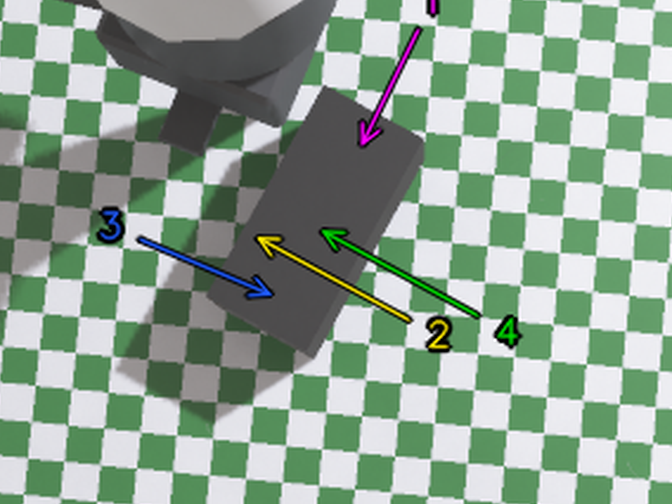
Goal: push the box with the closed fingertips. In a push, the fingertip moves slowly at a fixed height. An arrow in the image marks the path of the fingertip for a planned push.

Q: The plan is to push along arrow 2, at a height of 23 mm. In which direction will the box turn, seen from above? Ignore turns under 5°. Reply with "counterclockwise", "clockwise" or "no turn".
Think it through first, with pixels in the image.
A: The push goes from (409, 320) to (259, 238).
In the image, it goes mostly left.
The center of mass is at (318, 225).
The push's line passes below the center of mass.
Pushing left, below the center of mass, turns it clockwise.
Answer: clockwise
